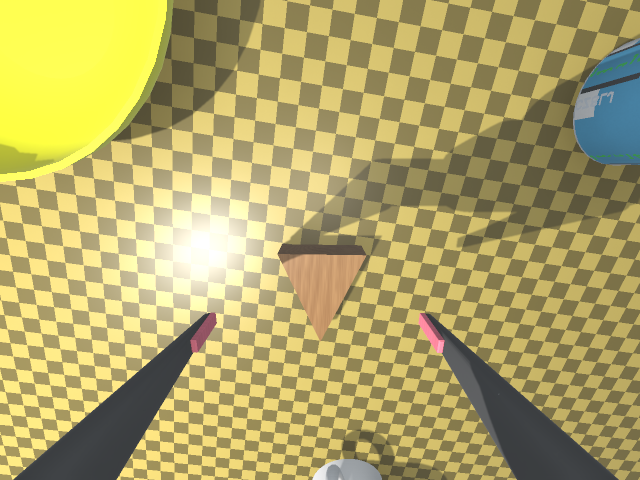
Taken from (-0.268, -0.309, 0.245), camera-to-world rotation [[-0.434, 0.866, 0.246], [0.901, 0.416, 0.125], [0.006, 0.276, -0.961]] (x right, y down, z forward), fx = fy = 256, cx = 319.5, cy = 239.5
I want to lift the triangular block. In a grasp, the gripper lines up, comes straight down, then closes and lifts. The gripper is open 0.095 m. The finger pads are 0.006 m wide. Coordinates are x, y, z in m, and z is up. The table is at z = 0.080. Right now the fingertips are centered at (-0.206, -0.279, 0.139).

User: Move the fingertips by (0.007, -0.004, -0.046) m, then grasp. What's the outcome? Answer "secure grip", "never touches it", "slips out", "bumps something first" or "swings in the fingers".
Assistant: secure grip

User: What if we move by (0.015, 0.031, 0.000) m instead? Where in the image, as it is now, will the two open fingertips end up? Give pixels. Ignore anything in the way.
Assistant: (265, 364) and (455, 364)

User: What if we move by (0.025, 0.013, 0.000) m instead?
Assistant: (224, 367) and (414, 367)

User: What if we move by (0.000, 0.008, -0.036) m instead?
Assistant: (251, 288) and (406, 288)
